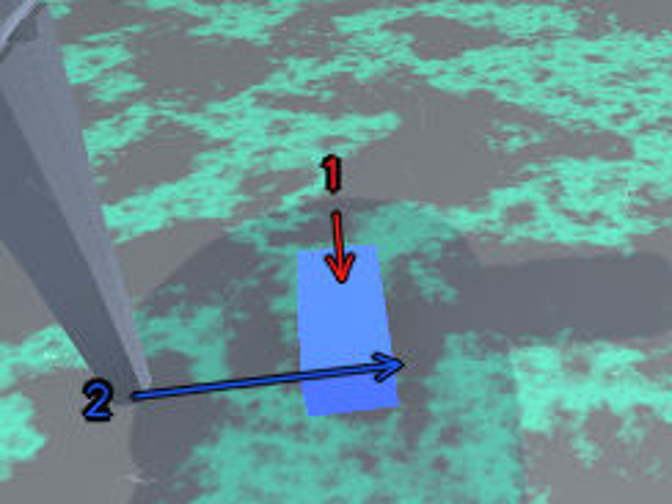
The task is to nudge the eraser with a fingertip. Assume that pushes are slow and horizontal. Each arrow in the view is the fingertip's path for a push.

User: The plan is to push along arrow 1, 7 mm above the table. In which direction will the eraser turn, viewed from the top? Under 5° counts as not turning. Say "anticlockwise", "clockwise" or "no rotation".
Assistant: no rotation
